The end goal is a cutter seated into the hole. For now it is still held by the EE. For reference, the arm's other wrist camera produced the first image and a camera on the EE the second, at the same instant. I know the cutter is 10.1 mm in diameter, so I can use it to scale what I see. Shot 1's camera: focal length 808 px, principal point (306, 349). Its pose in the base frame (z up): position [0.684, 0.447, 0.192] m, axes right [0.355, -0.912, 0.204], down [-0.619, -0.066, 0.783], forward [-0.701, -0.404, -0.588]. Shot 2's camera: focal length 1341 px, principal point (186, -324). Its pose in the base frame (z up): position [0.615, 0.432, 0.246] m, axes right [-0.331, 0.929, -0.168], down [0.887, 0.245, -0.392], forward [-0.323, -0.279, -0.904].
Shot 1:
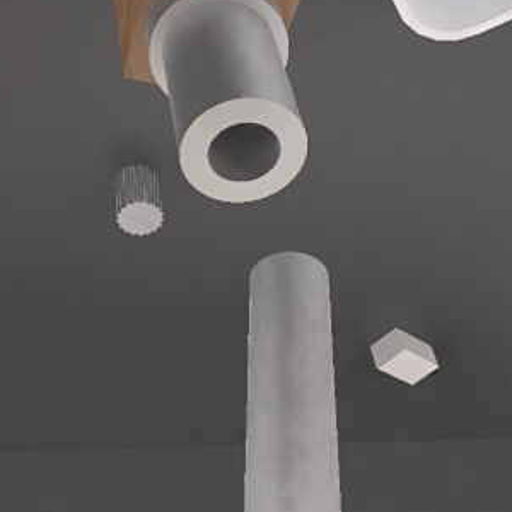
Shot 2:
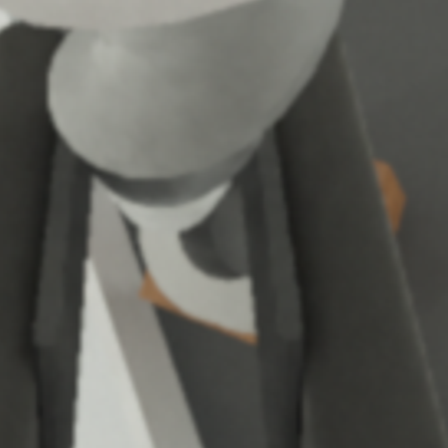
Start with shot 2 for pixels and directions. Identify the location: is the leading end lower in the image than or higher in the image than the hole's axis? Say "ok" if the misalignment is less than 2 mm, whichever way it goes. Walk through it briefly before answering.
Leading end at (166, 170), hole at (227, 224)
Gap along the axis ≈ 19.7 mm
Pushed straight in, it lands at (201, 182)
Its miss has a component of 42.7 px toward the top of the picture
Scale that way ≈ 10.64 px/mm
Offset = 42.7 / 10.64 = 4.0 mm
So: higher
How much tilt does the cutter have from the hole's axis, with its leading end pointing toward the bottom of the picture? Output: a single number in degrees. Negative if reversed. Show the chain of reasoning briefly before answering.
Leading end at (166, 170)
50 mm back along its center line: (165, 110)
If it were straight, that would be at (1, 117)
The difference has a component of 5.1 px toward the top of the picture
At about 19.24 px/mm, that's 5.1 / 19.24 = 0.3 mm
Its back end leans asin(0.3 / 50) = 0° that way
So: 0
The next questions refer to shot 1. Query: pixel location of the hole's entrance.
(244, 153)
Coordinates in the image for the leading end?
(289, 273)
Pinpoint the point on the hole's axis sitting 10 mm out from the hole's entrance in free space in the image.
(256, 201)
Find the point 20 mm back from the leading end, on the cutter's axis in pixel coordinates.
(291, 403)
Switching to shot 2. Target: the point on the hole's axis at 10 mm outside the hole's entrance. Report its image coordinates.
(212, 222)
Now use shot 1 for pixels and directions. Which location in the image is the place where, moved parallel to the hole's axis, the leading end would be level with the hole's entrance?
(263, 173)
